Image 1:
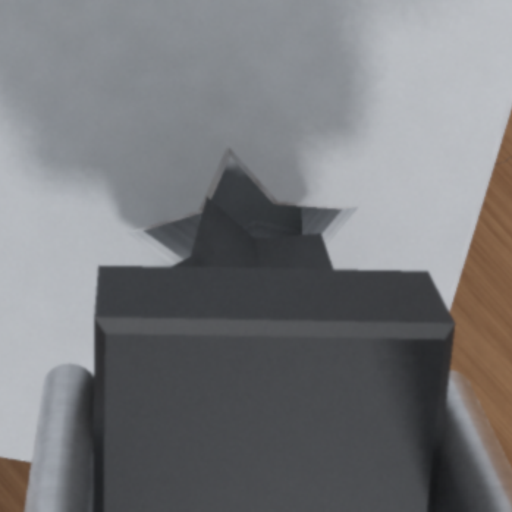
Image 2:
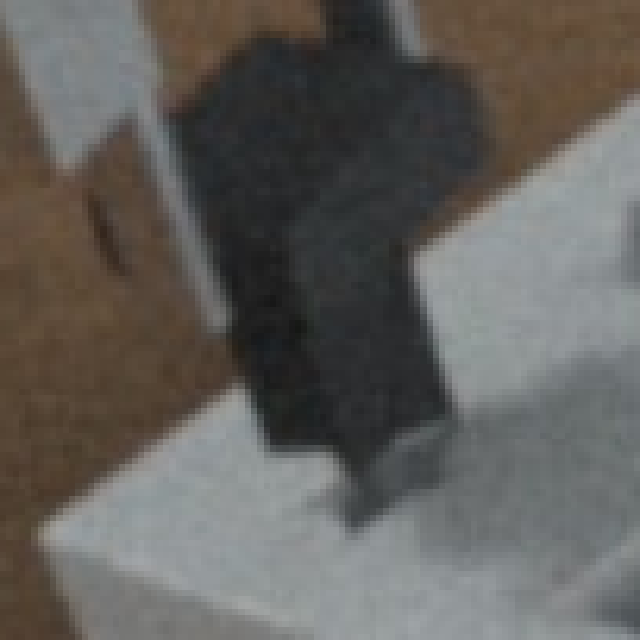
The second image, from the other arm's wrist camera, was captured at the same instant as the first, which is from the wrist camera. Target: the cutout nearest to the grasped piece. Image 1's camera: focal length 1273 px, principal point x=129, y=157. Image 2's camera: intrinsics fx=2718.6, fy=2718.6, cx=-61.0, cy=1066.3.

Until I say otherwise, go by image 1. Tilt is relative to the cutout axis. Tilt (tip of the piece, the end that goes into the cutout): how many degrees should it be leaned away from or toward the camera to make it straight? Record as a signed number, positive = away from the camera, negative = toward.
-9°
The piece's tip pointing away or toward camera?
away
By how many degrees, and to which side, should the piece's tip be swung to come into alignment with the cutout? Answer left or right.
5 degrees, right
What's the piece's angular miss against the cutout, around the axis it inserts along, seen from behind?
7 degrees counterclockwise
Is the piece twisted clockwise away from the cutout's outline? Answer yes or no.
No
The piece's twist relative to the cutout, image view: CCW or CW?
CCW
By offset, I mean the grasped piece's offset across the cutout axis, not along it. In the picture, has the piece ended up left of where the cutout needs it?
Yes
